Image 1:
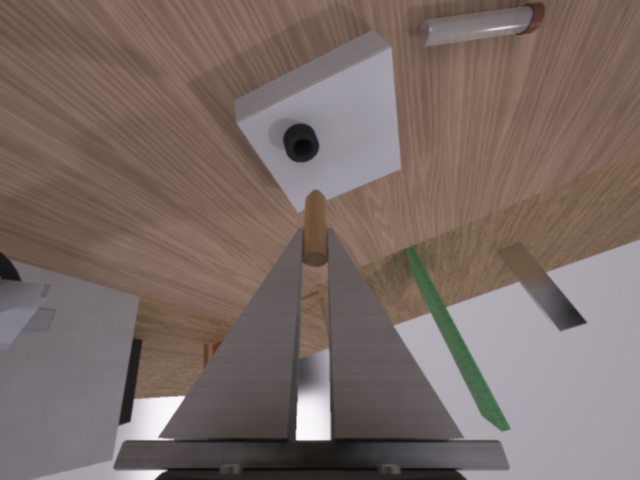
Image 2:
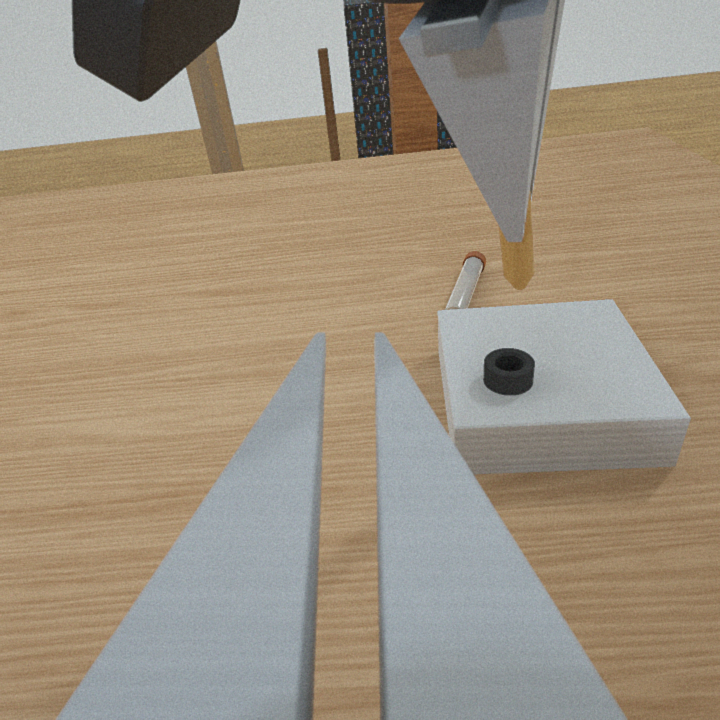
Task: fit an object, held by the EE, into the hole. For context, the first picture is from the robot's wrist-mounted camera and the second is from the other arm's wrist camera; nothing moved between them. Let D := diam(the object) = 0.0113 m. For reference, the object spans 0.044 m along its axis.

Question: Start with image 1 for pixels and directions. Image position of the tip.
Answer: (316, 192)
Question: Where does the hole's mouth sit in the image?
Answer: (302, 148)
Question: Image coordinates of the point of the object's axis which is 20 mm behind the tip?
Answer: (315, 219)
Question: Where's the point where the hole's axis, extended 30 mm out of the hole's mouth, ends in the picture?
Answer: (313, 182)
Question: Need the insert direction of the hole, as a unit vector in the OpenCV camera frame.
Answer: [-0.23, -0.80, 0.55]
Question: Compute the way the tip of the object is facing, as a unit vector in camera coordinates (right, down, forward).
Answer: [0.00, -0.77, 0.64]
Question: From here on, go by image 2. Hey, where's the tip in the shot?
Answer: (520, 286)
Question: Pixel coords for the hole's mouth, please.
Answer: (509, 361)
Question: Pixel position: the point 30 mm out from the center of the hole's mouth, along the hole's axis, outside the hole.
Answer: (513, 299)
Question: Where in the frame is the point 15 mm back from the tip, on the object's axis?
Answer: (517, 255)
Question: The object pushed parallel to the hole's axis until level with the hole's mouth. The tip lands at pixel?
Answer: (514, 362)
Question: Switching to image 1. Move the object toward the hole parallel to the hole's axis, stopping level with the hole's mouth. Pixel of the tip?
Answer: (302, 151)
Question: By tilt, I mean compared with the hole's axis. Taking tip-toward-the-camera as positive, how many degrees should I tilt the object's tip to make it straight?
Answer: 8 degrees
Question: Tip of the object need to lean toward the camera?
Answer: Yes
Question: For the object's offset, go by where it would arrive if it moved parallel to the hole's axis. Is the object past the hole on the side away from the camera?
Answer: Yes
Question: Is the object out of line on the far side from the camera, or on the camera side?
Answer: On the far side from the camera, 2.1 mm.
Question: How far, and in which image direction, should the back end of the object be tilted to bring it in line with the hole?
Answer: 12° to the right
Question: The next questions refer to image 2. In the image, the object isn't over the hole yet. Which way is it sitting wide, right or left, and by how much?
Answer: Right, 2.2 mm
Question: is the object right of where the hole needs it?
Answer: yes
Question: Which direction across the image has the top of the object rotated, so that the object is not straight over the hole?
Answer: Left
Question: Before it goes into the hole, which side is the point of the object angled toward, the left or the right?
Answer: It's angled toward the right.
